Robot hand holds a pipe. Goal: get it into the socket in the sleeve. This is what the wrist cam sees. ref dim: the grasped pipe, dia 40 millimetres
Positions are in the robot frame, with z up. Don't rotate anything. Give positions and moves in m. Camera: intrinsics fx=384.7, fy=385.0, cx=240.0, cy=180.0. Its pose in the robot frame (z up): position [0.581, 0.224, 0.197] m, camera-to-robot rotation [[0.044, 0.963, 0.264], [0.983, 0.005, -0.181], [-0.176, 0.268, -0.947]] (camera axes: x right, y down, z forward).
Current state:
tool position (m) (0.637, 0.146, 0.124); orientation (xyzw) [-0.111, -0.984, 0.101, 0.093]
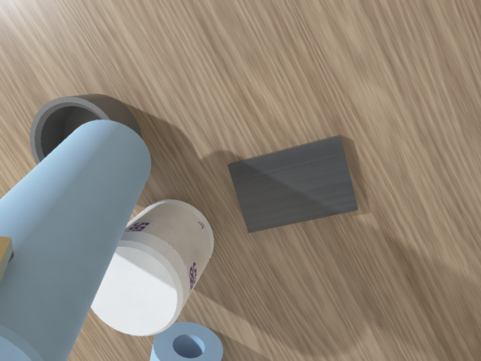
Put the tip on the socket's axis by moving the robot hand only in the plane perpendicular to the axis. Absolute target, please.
(0.632, 0.125, 0.124)
